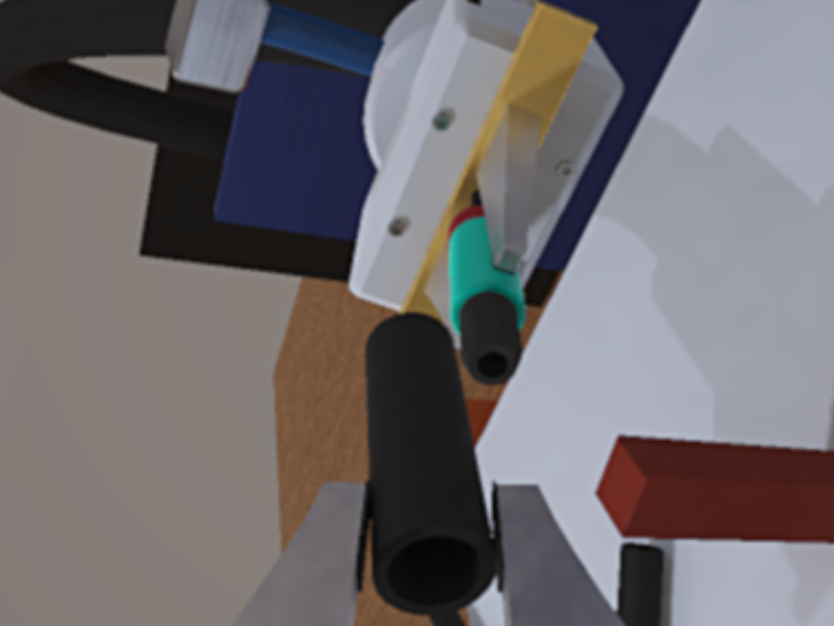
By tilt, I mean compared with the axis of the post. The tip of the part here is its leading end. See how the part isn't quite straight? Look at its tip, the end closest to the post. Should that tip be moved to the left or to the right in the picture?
Right

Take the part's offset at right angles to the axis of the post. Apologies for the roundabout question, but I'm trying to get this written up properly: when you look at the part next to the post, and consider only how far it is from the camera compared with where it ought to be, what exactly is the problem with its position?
It's too close to the camera

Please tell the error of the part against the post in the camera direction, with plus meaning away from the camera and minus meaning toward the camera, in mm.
-6.3 mm

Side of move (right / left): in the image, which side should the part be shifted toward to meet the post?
Right

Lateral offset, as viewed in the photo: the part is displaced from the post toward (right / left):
Left

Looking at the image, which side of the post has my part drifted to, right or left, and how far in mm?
Left, 15.8 mm
